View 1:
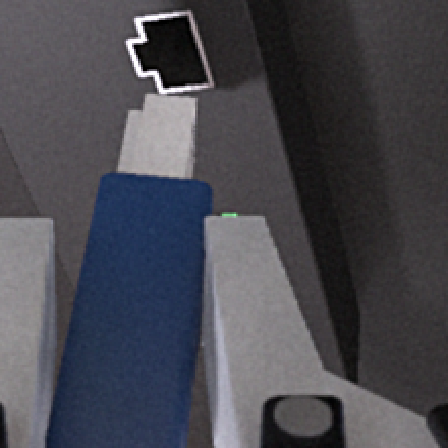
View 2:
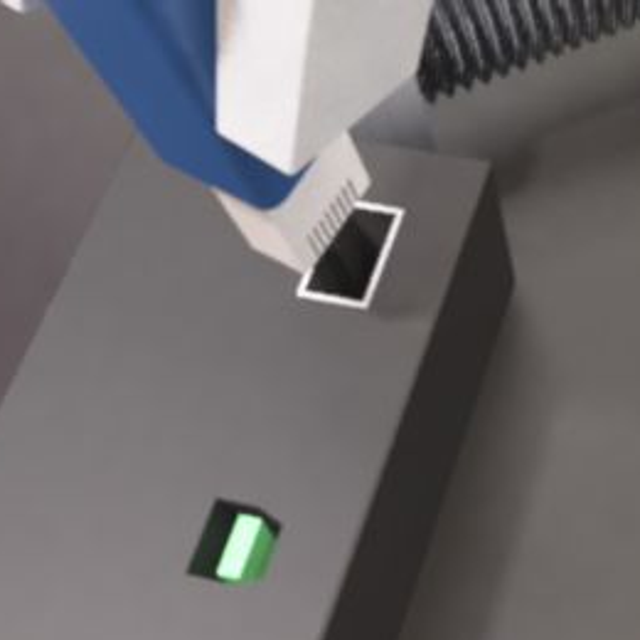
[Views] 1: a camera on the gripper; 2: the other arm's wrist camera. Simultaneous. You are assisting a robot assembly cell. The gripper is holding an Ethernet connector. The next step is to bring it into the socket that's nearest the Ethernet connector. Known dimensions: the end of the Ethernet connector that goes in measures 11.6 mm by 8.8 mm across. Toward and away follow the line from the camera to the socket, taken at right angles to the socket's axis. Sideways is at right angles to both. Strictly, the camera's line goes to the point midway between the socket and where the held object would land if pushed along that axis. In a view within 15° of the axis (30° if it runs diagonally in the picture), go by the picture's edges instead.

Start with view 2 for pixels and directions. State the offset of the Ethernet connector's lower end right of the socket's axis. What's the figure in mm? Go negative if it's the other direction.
-2.2
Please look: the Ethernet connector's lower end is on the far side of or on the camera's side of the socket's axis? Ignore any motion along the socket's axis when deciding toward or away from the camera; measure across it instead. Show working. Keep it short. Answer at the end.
View 2: tip at (312, 216), socket at (351, 252)
View 1: tip at (171, 124), socket at (175, 53)
Let g be the gap along the axis, d the offset away from view 2's camera, and s the offset to the right in view 2
s ≈ -2.2 mm
In view 2 it looks 4.5 mm out along the axis: 0.63 g + 0.78 d + 0.01 s = 4.5
In view 1 it looks 9.4 mm out along the axis: 0.61 g - 0.34 d - 0.71 s = 9.4
Solving: g = 11.1 mm, d = -3.2 mm
=> Camera's side
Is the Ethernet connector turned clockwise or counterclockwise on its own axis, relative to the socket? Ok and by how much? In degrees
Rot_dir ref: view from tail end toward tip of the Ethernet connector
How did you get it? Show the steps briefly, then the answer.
Across its tip, its midline runs from (280, 262) to (344, 170)
Matched to the socket, that would run from (295, 267) to (329, 166)
So it's rolled about 16° clockwise
=> 16° clockwise
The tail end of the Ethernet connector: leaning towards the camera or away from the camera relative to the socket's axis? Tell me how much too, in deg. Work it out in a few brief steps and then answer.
If it were straight, the Ethernet connector would be seen about 41° from end-on
It's seen about 36° from end-on
Its tail end leans 41 - 36 = 5° towards the camera, so its tip points away from the camera
=> 5° towards
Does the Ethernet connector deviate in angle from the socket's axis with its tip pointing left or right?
Right
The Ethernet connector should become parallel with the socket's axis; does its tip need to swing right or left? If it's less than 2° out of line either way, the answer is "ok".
Left
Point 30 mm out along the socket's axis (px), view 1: (137, 202)
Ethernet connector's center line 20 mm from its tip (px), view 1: (151, 243)
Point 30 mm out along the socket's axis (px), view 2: (264, 39)
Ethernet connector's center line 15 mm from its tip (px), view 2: (259, 123)
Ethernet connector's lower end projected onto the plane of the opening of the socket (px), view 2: (341, 281)
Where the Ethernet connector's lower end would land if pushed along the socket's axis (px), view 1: (183, 74)
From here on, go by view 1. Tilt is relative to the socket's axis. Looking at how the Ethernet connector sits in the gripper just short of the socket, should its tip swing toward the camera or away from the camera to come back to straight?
Its tip should swing 6° away from the camera.
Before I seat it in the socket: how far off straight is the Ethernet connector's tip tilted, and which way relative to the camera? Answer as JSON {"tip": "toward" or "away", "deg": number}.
{"tip": "toward", "deg": 6}
